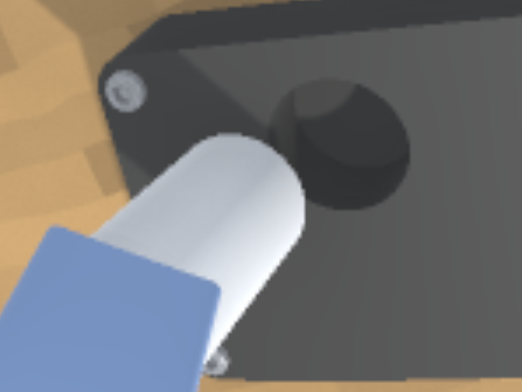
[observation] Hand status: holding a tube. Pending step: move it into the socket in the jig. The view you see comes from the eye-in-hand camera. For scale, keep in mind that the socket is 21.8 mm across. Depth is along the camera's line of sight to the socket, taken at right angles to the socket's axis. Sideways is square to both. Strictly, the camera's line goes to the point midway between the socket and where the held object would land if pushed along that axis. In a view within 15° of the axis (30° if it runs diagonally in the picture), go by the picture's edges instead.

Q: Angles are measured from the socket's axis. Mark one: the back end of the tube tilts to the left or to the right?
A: left
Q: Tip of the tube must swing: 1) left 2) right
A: 1
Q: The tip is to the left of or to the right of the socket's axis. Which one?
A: Left
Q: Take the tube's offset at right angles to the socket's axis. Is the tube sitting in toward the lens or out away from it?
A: out
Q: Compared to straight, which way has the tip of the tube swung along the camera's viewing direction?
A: Away from the camera
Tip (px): [239, 199]
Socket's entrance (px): [337, 146]
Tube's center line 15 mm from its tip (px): [199, 242]
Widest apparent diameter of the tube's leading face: 139 px
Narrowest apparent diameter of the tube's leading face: 115 px
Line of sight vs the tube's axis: 33°
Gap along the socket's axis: 4.4 mm
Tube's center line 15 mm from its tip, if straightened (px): [205, 253]
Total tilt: 7°
